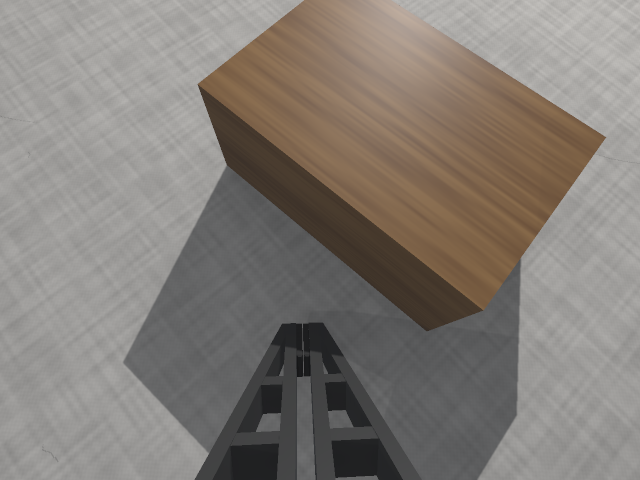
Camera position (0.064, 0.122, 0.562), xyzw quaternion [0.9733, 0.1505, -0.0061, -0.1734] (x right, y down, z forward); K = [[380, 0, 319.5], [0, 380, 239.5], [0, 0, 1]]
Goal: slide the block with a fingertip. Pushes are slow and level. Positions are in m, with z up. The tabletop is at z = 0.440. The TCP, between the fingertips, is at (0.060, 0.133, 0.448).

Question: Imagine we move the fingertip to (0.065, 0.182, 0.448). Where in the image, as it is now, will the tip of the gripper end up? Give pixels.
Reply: (364, 194)

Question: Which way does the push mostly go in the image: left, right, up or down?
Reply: up

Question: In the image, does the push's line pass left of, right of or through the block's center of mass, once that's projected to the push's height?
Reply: Through it

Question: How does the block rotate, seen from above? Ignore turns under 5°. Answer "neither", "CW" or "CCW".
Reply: neither

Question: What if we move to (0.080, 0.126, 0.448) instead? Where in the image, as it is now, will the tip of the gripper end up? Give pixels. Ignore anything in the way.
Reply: (361, 378)
